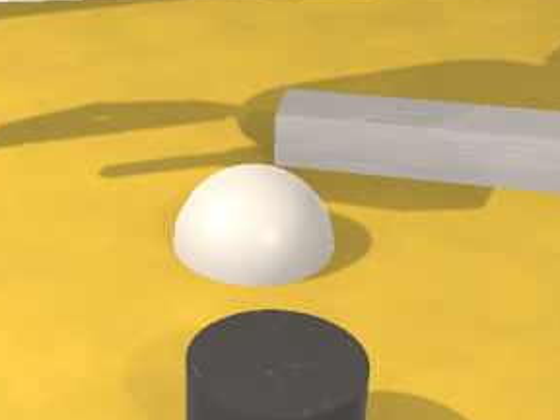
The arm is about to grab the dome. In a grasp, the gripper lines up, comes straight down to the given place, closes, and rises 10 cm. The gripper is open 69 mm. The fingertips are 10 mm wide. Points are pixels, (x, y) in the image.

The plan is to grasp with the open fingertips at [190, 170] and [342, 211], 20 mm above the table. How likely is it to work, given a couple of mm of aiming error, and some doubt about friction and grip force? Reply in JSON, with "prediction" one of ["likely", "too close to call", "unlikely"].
{"prediction": "unlikely"}
